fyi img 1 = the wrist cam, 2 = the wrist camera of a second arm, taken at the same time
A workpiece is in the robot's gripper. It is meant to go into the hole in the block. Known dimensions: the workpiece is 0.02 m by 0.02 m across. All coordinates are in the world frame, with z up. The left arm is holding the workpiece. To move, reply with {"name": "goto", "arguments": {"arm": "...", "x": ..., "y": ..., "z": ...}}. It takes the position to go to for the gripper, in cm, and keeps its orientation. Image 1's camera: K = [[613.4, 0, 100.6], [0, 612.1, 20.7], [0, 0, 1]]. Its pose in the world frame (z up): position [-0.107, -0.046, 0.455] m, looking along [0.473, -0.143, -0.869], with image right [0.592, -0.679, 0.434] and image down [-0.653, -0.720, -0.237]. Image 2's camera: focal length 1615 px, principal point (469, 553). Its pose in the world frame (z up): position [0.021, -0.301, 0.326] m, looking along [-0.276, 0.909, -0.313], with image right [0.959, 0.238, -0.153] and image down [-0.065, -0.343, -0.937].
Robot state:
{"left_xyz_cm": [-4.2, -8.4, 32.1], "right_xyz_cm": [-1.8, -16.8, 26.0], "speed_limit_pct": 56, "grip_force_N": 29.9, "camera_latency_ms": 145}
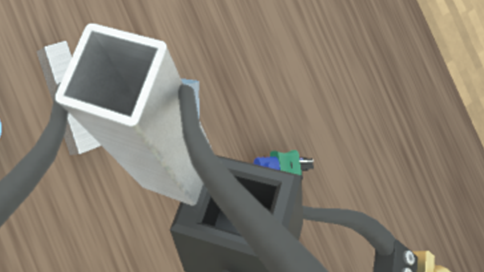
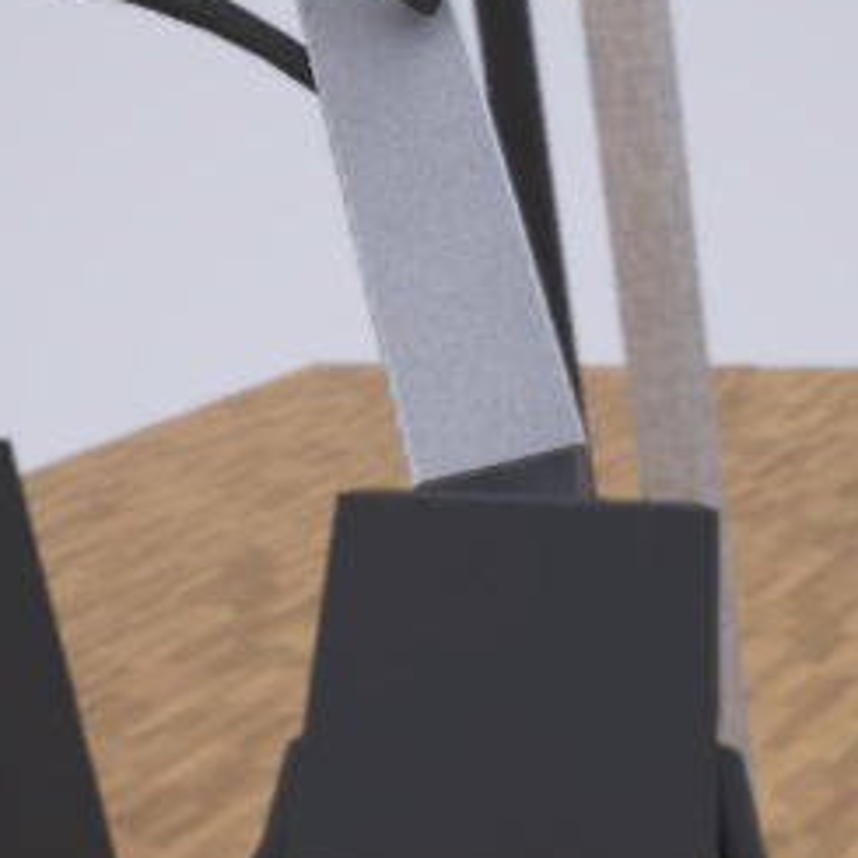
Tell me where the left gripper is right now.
[-4.2, -8.4, 32.1]

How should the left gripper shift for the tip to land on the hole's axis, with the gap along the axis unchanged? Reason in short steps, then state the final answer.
Now at [-4.2, -8.4, 32.1]
Move by [0.8, -1.1, 1.3]
x: -4.2 + 0.8 = -3.4
y: -8.4 - 1.1 = -9.5
z: 32.1 + 1.3 = 33.4
Final answer: {"name": "goto", "arguments": {"arm": "left", "x": -3.4, "y": -9.5, "z": 33.4}}

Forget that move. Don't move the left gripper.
{"name": "goto", "arguments": {"arm": "left", "x": -4.2, "y": -8.4, "z": 32.1}}

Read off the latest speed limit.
56%
